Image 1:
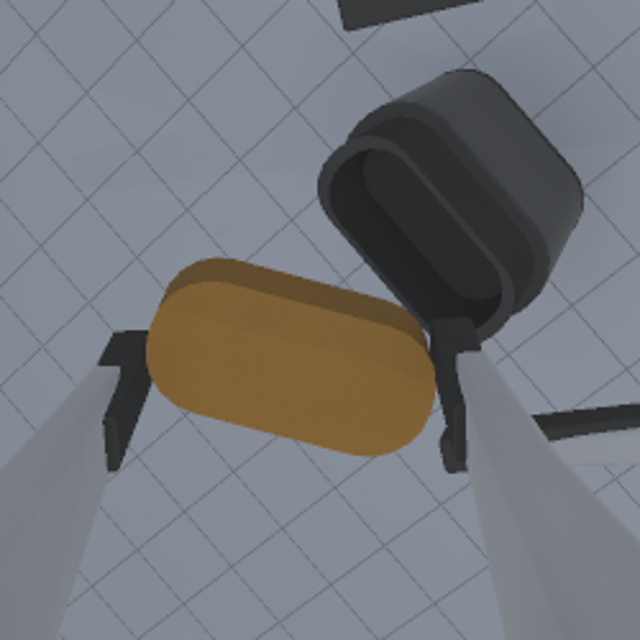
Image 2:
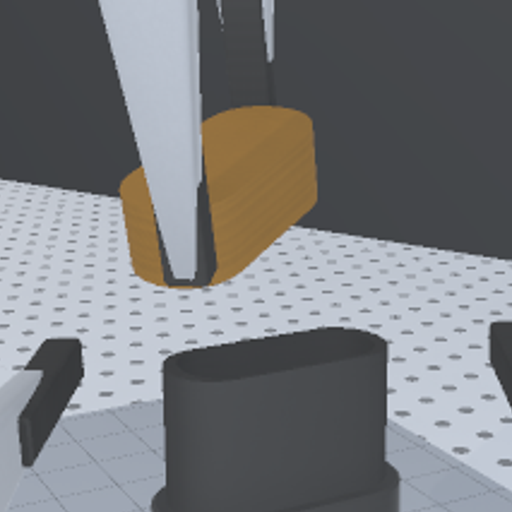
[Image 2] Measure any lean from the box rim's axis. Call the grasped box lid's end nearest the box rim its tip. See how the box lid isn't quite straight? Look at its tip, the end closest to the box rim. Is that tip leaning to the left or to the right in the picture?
Right
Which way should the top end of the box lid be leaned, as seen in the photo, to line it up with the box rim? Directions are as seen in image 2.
Right
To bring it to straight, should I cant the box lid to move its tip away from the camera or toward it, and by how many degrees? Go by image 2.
Tip toward the camera, 15.5°
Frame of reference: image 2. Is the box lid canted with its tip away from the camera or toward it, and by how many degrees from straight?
Tip away from the camera, 15.5°
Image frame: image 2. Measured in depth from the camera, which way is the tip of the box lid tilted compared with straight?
Away from the camera
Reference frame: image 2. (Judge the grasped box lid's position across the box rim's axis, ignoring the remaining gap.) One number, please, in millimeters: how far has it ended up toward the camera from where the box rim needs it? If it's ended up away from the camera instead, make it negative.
-18.0 mm
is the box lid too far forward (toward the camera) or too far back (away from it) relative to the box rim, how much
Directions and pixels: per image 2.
too far back, 18.0 mm
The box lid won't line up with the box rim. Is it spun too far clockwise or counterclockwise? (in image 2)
It's spun 31.7° too far counterclockwise.
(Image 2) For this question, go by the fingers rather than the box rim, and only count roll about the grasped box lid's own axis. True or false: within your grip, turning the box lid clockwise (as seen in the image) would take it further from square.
True
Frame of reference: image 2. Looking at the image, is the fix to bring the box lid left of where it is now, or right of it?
The fix is to bring it right.
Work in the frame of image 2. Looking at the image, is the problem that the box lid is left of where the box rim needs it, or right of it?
It's left of it.
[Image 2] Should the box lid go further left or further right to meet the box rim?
right
